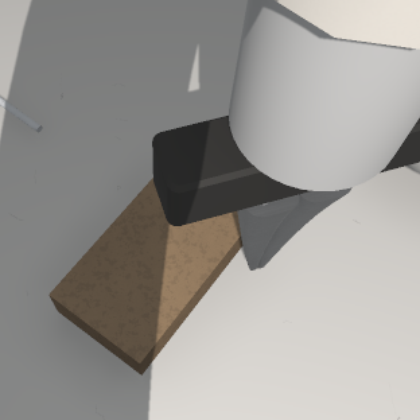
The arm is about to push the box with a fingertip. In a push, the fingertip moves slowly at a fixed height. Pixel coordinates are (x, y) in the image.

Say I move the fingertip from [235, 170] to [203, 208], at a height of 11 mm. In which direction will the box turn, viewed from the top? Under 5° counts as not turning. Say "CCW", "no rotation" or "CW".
no rotation
